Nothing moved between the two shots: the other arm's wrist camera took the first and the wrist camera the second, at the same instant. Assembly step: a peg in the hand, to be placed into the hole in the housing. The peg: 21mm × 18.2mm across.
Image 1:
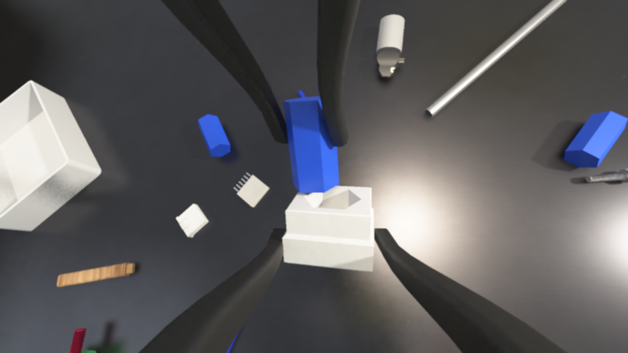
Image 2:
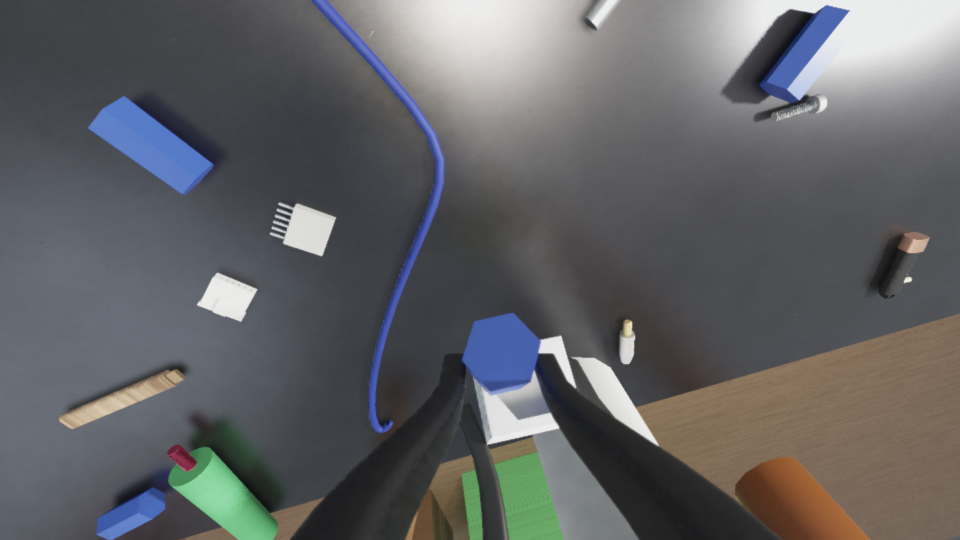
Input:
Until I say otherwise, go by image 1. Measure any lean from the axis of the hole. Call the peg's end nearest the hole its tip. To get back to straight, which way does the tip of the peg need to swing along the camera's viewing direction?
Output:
Toward the camera
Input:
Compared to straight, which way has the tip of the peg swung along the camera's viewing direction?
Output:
Away from the camera
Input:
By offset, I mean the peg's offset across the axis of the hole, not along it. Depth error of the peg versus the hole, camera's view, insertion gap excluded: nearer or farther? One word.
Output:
farther
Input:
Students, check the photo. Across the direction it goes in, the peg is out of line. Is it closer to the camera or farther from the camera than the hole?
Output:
Farther
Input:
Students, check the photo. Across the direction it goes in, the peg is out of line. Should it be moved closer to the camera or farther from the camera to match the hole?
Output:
Closer
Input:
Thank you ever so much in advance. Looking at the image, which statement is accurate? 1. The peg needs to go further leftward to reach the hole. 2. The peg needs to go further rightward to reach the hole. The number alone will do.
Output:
2
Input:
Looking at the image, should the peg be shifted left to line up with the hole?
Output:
No
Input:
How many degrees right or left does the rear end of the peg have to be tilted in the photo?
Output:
3° right.
